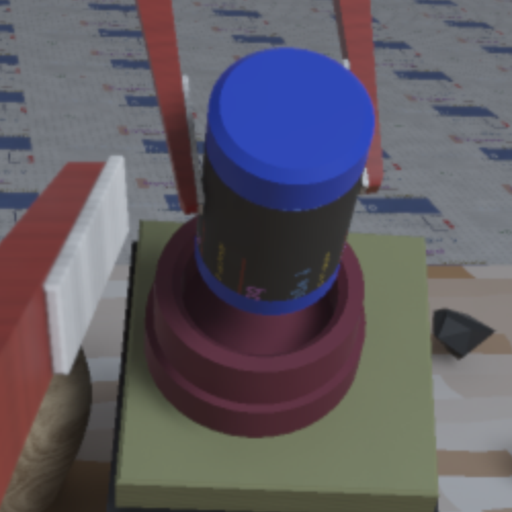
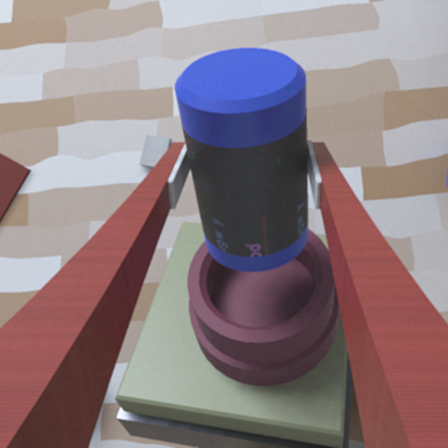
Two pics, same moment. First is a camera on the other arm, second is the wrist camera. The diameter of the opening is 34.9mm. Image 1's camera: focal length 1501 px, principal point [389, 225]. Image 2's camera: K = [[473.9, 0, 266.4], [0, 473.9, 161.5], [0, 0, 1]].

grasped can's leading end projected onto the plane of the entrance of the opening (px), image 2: [260, 263]
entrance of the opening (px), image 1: [260, 282]
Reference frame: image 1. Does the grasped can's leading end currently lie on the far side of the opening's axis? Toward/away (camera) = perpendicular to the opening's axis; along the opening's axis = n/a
no
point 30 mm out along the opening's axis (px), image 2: [252, 208]
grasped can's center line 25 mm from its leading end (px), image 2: [250, 170]
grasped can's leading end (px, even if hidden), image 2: [257, 236]
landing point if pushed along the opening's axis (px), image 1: [262, 293]
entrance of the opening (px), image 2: [260, 271]
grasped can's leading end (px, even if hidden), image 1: [267, 255]
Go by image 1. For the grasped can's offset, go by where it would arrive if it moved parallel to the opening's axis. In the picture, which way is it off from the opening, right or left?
right
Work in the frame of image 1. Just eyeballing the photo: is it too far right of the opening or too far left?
It's too far right.
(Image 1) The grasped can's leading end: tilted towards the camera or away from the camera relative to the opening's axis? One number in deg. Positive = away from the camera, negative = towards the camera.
6
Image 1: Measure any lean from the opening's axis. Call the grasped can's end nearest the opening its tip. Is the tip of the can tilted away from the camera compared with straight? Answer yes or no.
yes
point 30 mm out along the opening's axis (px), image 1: [271, 198]
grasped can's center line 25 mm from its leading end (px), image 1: [278, 192]
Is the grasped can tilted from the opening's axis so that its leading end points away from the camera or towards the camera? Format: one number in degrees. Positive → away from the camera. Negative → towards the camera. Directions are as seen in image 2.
-6
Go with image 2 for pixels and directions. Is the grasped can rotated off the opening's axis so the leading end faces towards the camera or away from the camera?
towards
